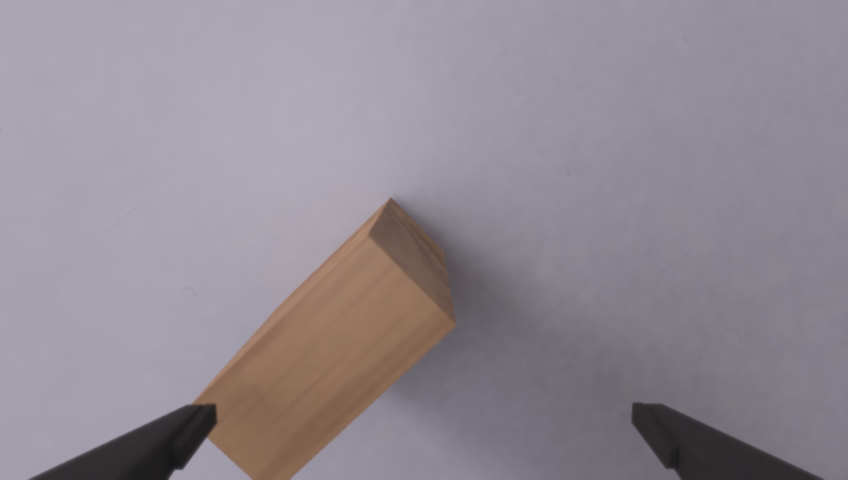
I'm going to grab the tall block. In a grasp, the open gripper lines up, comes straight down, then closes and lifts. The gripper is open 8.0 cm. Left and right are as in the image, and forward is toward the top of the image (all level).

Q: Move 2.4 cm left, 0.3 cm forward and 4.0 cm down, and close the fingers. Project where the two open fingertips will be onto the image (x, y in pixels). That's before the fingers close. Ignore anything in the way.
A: (173, 336) and (485, 335)

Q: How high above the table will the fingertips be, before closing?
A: 7.6 cm

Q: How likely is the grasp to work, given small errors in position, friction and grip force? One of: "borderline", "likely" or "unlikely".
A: likely

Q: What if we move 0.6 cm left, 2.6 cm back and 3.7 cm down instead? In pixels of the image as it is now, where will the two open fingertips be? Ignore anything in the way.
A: (246, 444) and (555, 444)

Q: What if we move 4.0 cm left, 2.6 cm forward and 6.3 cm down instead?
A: (146, 232) and (424, 232)

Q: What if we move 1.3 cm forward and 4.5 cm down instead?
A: (271, 293) and (577, 293)

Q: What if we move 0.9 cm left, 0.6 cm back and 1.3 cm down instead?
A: (198, 413) and (568, 412)

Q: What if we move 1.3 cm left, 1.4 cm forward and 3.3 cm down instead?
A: (204, 301) and (534, 300)

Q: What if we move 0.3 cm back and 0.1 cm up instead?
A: (216, 427) and (632, 427)

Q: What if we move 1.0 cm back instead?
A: (220, 461) and (628, 460)
